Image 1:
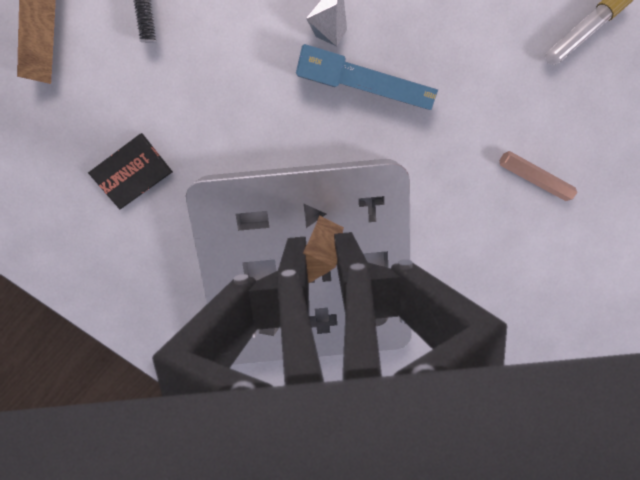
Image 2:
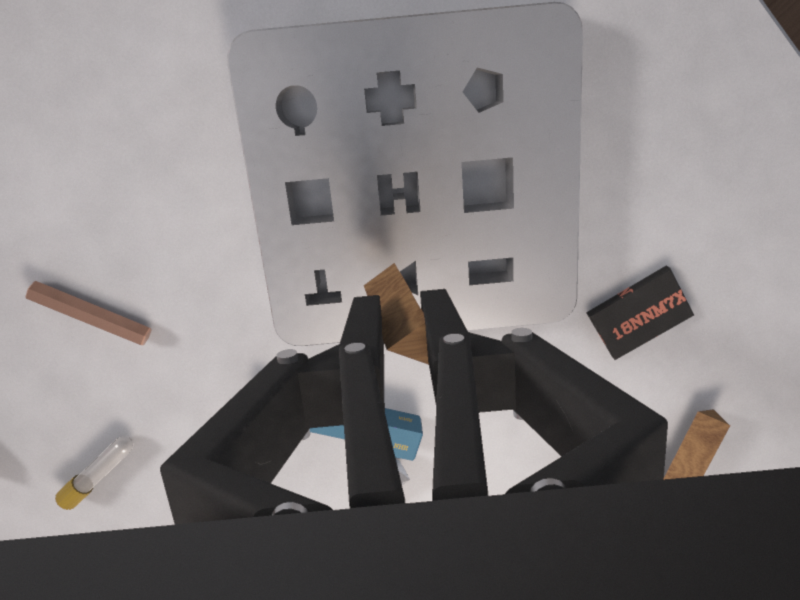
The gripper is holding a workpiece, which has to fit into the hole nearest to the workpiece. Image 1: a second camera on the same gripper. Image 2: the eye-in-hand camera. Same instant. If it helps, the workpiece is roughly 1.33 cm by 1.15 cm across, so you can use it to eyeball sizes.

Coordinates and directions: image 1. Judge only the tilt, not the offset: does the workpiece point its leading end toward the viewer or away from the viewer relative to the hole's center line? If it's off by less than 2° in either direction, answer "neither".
neither
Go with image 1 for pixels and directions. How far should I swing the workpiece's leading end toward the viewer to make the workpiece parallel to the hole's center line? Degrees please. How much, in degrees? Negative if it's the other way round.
1
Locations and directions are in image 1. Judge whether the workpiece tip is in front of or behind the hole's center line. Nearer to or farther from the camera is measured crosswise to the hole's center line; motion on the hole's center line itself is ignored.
Behind
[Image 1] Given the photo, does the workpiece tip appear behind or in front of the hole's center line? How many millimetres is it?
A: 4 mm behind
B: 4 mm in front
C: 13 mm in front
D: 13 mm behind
A
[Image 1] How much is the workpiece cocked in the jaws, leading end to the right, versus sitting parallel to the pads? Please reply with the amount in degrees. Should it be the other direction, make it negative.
8
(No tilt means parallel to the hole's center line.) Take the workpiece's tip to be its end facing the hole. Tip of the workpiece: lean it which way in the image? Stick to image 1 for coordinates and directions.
Left
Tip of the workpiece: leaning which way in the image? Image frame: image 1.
Right
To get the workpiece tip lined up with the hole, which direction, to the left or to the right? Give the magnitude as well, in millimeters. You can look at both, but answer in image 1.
Left, 8 mm
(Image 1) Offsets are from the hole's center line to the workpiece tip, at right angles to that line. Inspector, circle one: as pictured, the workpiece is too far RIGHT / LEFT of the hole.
Right
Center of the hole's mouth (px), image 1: (312, 215)
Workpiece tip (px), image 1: (328, 228)
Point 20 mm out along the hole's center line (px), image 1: (312, 226)
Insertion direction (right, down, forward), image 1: [-0.03, -0.33, 0.94]
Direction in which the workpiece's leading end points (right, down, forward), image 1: [0.11, -0.32, 0.94]
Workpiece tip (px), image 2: (385, 282)
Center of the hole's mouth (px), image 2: (406, 279)
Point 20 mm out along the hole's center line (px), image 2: (408, 297)
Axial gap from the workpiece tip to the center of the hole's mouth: 12 mm
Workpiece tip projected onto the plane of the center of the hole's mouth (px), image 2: (385, 271)
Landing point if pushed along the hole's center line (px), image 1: (327, 220)
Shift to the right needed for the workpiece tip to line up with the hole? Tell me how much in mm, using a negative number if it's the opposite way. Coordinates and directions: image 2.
8
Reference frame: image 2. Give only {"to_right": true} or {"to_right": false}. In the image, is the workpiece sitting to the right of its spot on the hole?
{"to_right": false}
